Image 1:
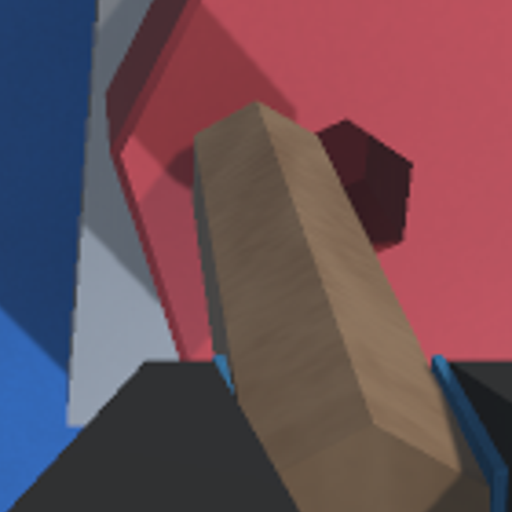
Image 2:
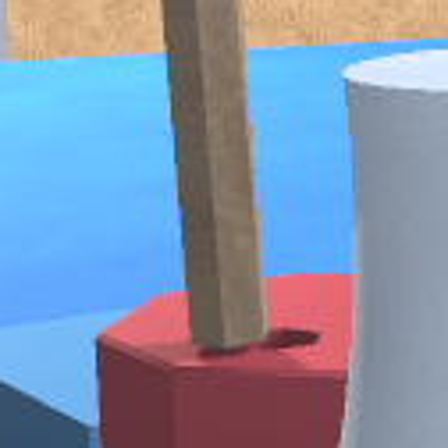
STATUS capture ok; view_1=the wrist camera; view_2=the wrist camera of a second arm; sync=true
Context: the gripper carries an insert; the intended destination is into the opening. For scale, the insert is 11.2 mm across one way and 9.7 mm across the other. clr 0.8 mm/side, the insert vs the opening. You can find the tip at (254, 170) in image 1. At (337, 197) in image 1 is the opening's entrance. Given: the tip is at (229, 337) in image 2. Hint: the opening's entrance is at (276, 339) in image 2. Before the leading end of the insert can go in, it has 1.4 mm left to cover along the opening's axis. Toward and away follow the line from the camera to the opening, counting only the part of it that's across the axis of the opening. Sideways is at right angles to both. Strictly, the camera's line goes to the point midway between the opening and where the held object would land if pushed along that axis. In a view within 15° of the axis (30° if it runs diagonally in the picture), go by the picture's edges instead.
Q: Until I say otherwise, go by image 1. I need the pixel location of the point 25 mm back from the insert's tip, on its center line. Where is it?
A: (278, 250)

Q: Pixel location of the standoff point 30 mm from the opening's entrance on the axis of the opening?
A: (399, 312)

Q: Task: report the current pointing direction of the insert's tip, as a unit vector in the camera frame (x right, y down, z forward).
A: [0.03, -0.24, 0.97]

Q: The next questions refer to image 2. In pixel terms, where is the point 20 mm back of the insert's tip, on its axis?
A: (217, 187)

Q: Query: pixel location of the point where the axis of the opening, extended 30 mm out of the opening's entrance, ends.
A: (266, 114)

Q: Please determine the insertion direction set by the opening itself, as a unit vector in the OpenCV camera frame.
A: [0.05, 0.99, 0.13]

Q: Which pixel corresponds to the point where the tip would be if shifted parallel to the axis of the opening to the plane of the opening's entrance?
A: (230, 348)

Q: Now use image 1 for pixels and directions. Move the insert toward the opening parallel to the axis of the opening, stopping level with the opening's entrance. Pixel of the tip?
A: (253, 166)

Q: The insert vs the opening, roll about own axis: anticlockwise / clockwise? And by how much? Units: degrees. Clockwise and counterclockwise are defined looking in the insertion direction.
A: 4° anticlockwise

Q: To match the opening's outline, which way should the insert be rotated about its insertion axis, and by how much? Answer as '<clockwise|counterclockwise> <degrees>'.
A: clockwise 4

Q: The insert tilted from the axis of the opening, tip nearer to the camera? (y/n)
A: no

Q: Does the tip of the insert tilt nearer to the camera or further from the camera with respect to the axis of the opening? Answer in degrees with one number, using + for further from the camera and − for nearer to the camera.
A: 2

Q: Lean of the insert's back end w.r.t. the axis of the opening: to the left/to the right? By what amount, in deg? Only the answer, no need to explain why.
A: 1° left

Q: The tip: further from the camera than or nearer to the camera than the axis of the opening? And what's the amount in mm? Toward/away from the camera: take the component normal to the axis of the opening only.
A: 5.3 mm nearer

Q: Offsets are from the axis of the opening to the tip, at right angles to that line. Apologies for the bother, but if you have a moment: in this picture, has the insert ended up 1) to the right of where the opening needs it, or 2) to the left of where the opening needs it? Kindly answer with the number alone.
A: 2

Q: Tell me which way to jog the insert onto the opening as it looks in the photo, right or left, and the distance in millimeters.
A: Right, 5.0 millimeters

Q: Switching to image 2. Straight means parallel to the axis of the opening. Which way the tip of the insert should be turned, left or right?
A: It should be turned to the left.

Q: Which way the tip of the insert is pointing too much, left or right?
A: It points too much to the right.
